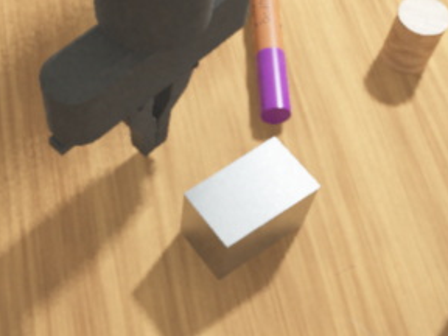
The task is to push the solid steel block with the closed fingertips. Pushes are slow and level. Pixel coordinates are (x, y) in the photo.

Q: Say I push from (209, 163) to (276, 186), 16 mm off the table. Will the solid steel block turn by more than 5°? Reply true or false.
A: true
